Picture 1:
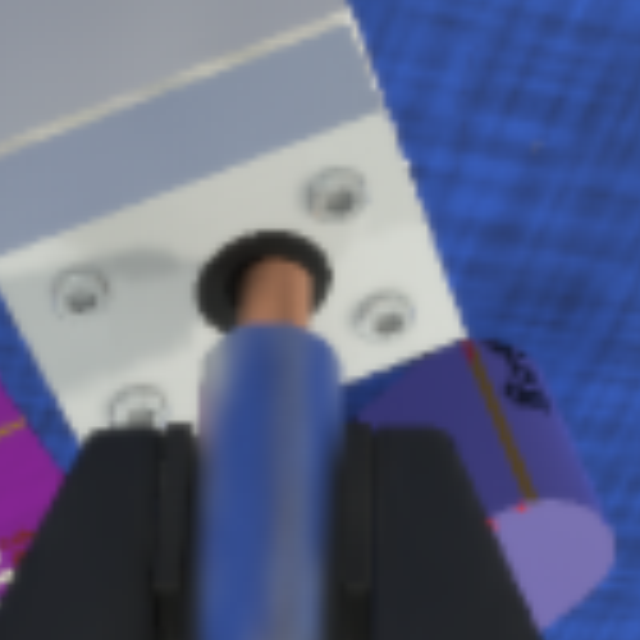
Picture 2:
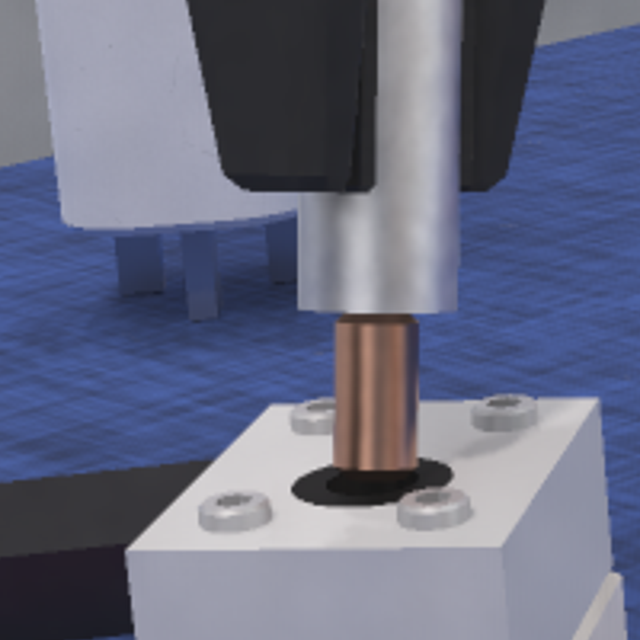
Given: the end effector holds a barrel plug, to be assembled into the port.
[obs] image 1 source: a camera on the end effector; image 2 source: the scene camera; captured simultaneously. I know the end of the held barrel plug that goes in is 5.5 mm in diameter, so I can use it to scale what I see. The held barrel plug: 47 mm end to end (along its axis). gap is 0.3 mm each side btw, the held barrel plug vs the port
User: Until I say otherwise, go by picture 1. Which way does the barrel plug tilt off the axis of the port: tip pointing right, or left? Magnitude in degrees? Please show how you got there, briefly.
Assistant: Tip at (276, 280)
30 mm back along its center line: (264, 565)
If it were straight, that would be at (363, 554)
The difference has a component of 97.9 px left
At about 15.03 px/mm, that's 97.9 / 15.03 = 6.5 mm
Its back end leans asin(6.5 / 30) = 13° that way, so its tip points right
So: 13° right

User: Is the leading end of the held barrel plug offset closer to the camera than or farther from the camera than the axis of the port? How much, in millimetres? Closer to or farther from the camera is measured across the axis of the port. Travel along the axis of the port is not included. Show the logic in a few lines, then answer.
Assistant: Picture 1: tip at (276, 280), port at (263, 286)
Picture 2: tip at (375, 478), port at (372, 481)
Let g be the gap along the axis, d the offset away from picture 1's camera, and s the offset to the right in picture 1
s ≈ 1.0 mm
In picture 1 it looks -0.1 mm out along the axis: 0.64 g + 0.77 d = -0.1
In picture 2 it looks 0.2 mm out along the axis: 0.96 g + 0.11 d - 0.27 s = 0.2
Solving: g = 0.6 mm, d = -0.6 mm
So: 0.6 mm closer
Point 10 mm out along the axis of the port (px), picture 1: (289, 369)
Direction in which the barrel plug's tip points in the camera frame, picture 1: [-0.03, -0.61, 0.80]
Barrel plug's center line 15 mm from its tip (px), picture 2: (378, 247)
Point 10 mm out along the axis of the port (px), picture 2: (357, 334)
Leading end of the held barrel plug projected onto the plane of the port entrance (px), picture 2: (376, 486)
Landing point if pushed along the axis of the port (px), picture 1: (274, 276)

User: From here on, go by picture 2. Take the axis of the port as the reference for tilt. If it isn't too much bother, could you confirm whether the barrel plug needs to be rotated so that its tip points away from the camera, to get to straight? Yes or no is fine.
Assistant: Yes
